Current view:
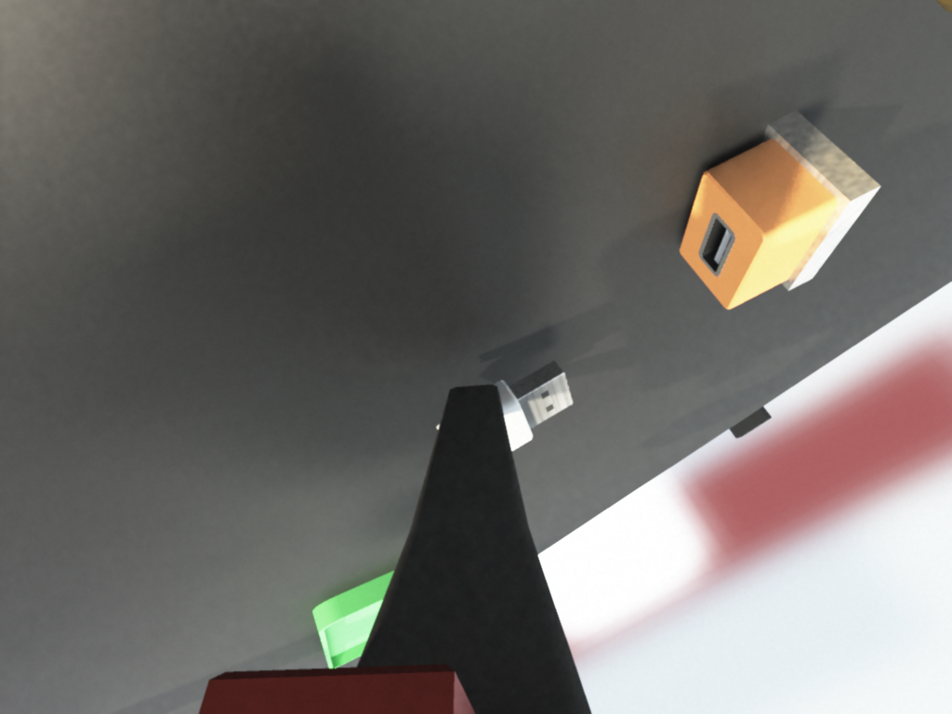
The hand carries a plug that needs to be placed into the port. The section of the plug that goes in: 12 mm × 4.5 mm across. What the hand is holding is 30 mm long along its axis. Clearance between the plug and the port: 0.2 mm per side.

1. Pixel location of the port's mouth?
[715, 246]
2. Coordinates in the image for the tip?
[564, 382]
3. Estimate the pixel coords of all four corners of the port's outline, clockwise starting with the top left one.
[716, 216], [732, 235], [715, 273], [701, 255]
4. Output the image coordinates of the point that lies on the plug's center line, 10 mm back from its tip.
[526, 404]
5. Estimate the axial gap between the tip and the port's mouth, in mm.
34.6 mm
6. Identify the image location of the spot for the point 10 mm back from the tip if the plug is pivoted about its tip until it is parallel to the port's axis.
[524, 402]
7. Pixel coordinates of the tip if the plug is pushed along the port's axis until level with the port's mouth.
[697, 313]
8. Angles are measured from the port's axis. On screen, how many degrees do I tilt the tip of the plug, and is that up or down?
3°, down
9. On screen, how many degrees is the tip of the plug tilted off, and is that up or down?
3°, up
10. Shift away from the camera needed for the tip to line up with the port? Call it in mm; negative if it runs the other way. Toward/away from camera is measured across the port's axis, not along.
-20.8
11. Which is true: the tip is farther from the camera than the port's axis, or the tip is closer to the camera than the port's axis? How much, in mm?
Farther, 20.8 mm
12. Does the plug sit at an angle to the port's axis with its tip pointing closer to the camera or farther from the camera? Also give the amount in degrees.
Farther, 1°
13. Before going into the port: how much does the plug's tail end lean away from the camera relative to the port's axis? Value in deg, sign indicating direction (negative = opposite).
-1
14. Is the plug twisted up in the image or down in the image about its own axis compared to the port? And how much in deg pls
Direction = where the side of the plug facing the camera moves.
Up, 18°
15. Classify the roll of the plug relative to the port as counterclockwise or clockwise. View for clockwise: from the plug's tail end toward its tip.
Counterclockwise
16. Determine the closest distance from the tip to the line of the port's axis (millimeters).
23.4 mm
